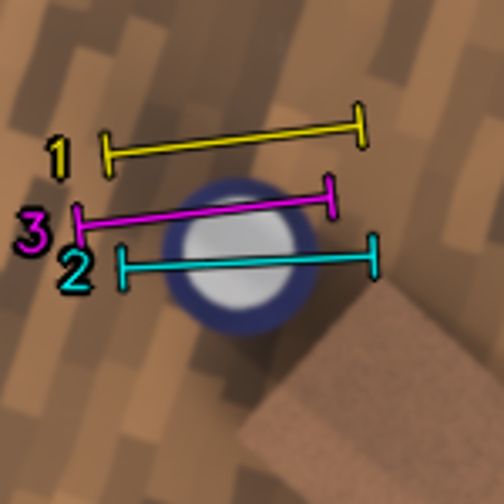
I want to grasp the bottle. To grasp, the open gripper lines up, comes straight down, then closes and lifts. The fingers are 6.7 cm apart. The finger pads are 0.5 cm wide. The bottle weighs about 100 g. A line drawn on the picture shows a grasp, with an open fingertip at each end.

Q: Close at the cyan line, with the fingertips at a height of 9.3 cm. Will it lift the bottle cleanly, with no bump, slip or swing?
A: Yes
